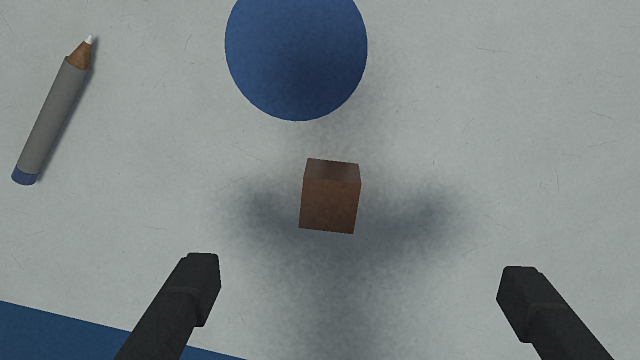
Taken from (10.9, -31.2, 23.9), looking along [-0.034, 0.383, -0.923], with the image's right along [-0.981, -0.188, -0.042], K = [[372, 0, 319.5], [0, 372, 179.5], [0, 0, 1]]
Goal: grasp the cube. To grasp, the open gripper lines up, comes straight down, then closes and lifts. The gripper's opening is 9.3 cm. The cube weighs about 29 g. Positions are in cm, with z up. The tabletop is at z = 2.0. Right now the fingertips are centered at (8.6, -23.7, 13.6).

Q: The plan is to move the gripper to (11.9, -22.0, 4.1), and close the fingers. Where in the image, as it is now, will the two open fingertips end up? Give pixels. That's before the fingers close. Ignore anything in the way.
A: (207, 186) and (366, 192)

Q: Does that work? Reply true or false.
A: true

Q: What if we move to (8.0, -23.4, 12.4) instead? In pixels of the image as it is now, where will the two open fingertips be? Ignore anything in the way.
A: (244, 262) and (497, 272)

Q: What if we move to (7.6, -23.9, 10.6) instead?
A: (266, 227) and (495, 237)
